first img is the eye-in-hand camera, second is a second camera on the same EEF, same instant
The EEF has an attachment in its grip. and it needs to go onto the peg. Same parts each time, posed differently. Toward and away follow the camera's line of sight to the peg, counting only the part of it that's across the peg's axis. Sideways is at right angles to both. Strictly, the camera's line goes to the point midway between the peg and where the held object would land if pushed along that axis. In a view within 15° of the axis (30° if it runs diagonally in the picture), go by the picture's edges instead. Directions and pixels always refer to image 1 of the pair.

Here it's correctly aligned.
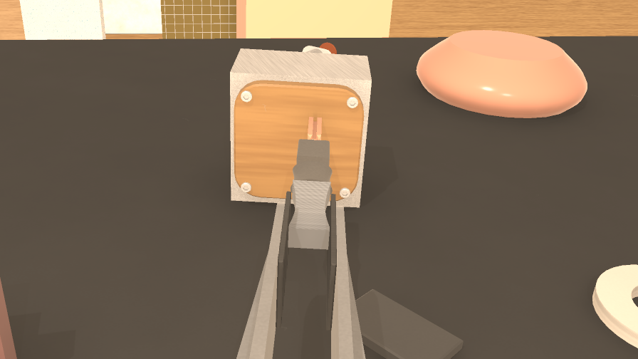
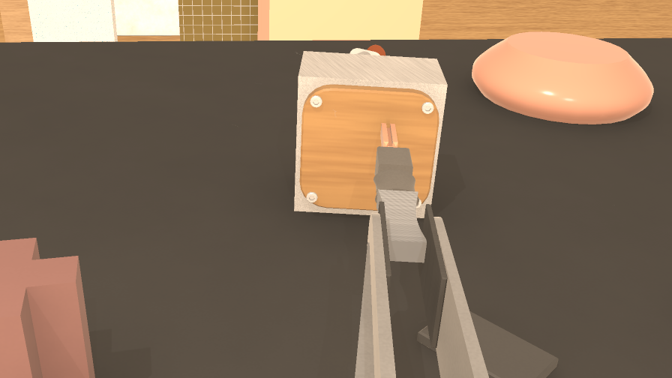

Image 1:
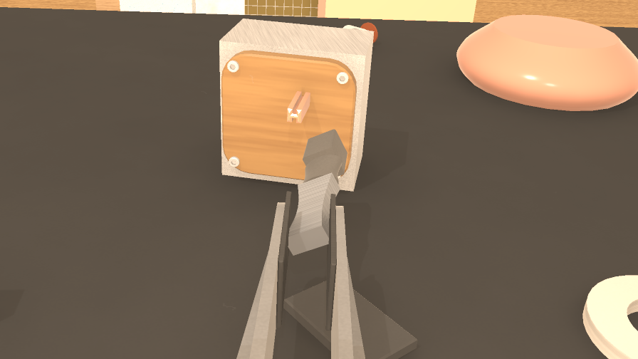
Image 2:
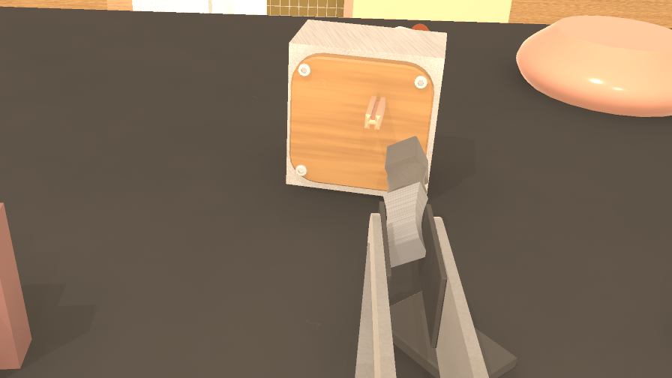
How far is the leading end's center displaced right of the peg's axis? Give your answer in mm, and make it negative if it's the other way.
16.3
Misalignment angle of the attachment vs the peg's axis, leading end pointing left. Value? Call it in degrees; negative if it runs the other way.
4
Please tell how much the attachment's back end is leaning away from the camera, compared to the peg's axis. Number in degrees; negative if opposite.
1
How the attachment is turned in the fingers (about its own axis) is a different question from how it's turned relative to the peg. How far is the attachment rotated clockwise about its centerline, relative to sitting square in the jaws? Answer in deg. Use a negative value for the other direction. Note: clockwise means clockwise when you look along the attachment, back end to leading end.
-29
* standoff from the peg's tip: 1.1 mm

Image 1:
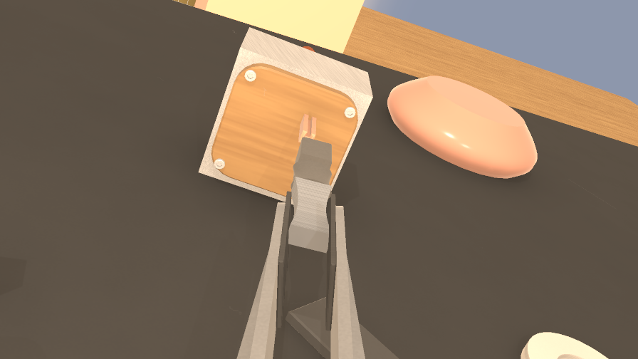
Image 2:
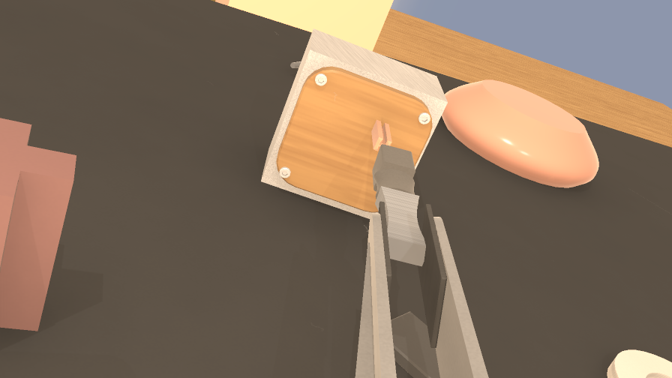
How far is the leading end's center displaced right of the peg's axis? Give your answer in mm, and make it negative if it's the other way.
2.7
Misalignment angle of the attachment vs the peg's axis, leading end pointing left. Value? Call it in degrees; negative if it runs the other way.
0
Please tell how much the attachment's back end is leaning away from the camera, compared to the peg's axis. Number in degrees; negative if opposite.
1
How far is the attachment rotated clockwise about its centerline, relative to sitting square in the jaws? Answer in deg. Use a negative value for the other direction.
12
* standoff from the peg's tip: 11.7 mm

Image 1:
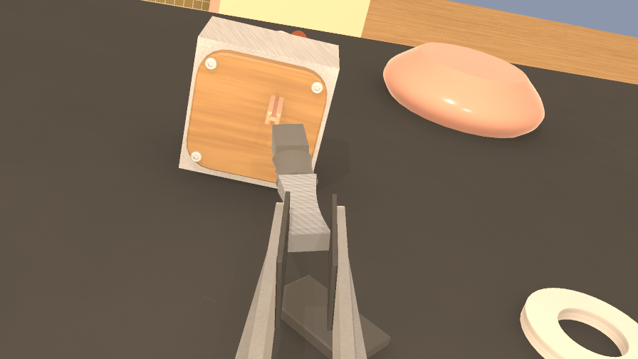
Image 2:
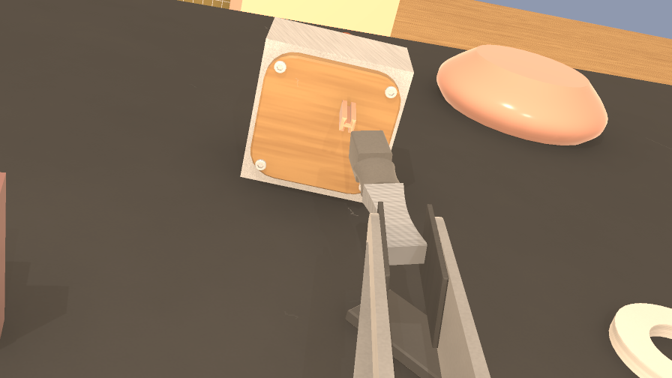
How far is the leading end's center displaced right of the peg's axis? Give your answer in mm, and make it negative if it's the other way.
6.7
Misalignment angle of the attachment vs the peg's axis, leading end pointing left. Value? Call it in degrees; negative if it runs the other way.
11
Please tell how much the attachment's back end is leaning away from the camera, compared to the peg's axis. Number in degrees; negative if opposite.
6
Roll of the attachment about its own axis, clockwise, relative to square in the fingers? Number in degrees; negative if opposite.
1
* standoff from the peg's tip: 12.1 mm
